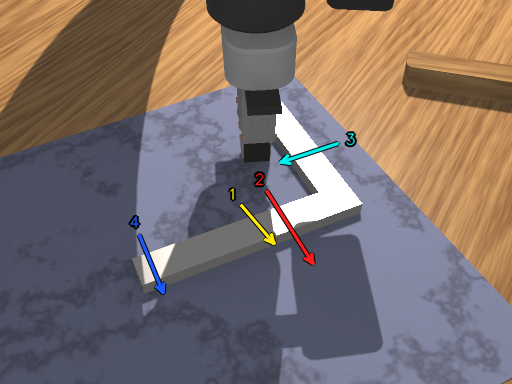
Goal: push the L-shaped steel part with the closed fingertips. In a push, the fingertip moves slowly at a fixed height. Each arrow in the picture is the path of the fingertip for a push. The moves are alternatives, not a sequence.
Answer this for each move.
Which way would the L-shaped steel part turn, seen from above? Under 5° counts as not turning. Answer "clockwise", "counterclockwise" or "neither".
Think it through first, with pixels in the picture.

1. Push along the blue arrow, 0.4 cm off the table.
Center of mass: [271, 197]
Path: [139, 235] to [163, 292]
Looking along the push, its line passes 10.2 cm right of the center of mass.
Pushing on the right turns it counterclockwise.
Answer: counterclockwise

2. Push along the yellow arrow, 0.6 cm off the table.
Center of mass: [271, 197]
Path: [241, 205] to [273, 243]
Looking along the push, its line passes 2.4 cm right of the center of mass.
Pushing on the right turns it counterclockwise.
Answer: counterclockwise
